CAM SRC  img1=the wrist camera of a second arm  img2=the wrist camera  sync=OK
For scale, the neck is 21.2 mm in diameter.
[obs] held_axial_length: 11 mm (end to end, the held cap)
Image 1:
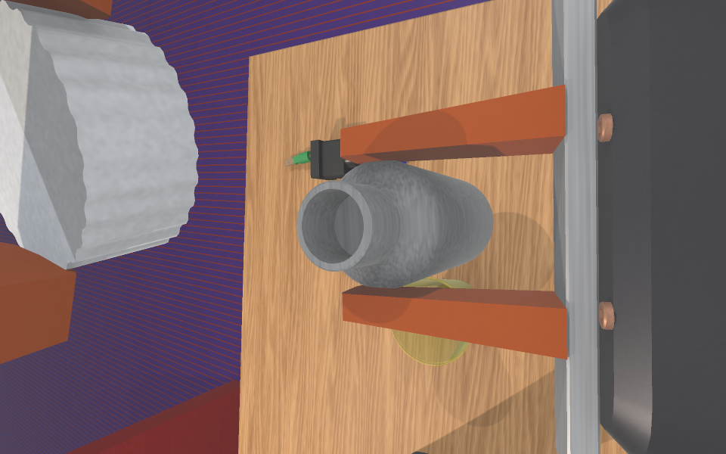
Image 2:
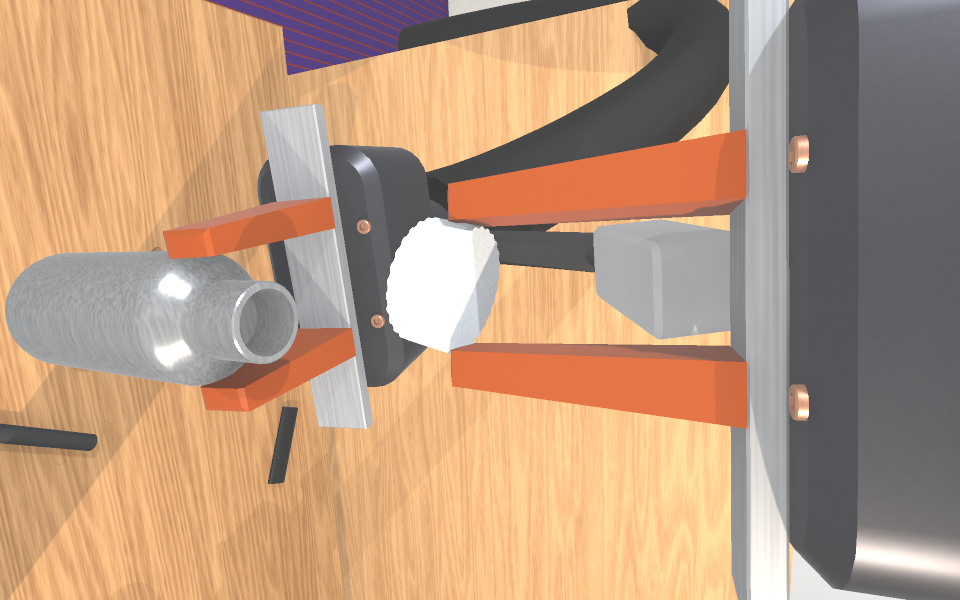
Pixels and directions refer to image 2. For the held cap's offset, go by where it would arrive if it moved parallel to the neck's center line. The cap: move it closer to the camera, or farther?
Farther
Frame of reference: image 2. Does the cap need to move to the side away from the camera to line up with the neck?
Yes
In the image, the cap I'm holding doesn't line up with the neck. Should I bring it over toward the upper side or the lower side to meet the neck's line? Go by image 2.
lower
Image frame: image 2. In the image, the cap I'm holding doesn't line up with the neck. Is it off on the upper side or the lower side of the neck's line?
upper
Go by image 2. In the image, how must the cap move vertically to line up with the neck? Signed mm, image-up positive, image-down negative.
-11.5 mm
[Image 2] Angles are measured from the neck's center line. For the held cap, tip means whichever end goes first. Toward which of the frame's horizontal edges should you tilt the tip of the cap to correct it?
Toward the bottom edge
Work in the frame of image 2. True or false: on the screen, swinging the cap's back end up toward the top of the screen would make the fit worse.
False
